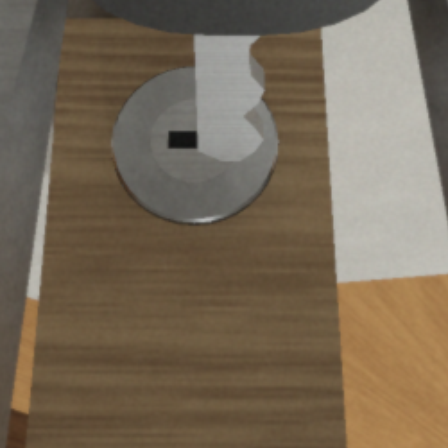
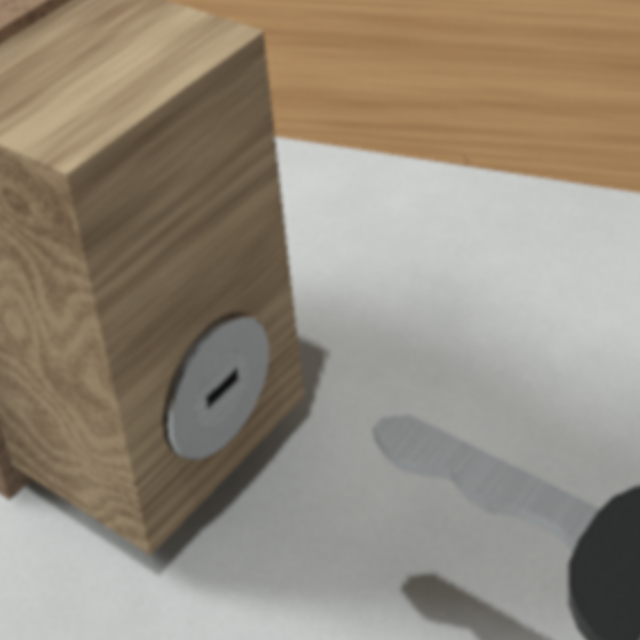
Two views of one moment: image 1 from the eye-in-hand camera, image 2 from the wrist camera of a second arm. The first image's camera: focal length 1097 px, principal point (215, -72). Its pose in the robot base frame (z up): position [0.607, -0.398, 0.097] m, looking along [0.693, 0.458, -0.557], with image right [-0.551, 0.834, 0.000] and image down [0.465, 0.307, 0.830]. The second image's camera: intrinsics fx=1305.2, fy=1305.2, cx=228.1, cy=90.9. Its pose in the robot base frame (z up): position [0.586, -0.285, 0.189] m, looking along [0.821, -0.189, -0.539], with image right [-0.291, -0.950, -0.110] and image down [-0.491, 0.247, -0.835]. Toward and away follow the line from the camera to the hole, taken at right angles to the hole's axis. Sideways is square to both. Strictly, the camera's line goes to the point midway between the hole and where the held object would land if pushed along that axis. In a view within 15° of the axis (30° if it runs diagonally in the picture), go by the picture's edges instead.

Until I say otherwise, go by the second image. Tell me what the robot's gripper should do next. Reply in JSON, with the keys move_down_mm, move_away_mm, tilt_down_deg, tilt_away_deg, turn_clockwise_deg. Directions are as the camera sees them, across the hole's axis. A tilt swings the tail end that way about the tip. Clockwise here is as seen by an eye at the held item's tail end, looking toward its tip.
{"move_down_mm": 5.5, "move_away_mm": 16.4, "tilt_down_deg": 0, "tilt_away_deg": 0, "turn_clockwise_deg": 0}
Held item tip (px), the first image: (230, 151)
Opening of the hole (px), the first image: (194, 139)
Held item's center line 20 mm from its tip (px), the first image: (232, 76)
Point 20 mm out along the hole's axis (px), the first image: (192, 83)
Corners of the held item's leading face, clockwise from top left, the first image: (221, 141), (240, 141), (240, 160), (221, 160)
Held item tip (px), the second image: (377, 428)
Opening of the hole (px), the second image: (222, 388)
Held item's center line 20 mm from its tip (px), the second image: (502, 492)
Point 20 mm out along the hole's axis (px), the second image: (318, 439)
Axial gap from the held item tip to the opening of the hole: 35.6 mm
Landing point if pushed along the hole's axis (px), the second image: (190, 333)
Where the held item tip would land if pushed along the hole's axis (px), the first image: (227, 245)
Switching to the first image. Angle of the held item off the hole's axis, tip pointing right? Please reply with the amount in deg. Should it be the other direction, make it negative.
0
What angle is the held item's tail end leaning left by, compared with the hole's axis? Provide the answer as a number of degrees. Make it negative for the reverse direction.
0
